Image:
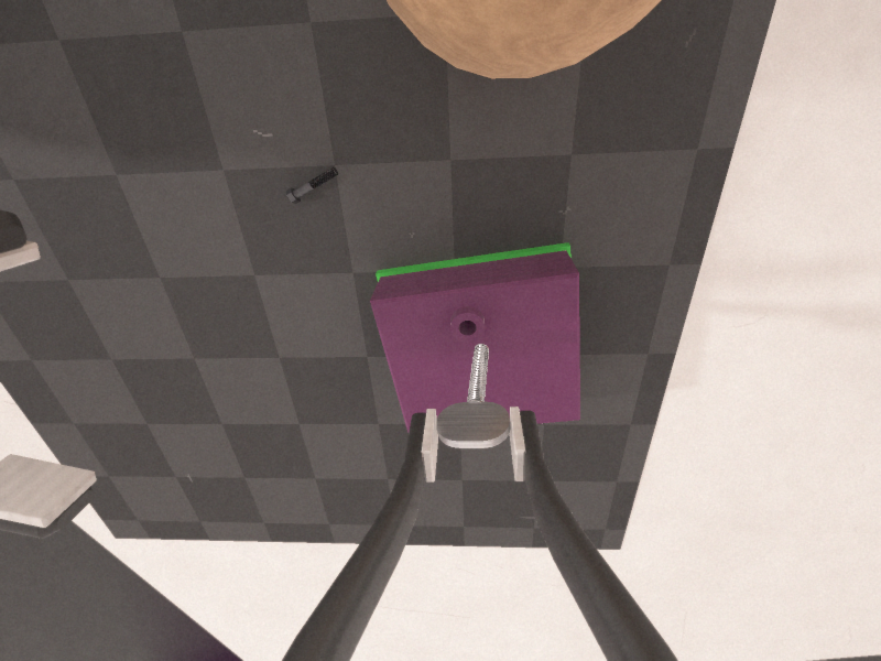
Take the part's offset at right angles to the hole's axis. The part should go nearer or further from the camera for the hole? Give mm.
Nearer, 5.4 mm.
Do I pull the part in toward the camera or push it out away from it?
Pull it in toward the camera, 5.4 mm.
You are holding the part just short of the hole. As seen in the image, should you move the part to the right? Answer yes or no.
No
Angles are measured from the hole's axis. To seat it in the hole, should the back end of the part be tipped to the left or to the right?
right
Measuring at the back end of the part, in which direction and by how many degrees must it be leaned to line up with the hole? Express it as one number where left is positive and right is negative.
-6°
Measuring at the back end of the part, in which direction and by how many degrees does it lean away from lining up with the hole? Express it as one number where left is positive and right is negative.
+6°
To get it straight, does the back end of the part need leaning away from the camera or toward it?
Toward the camera
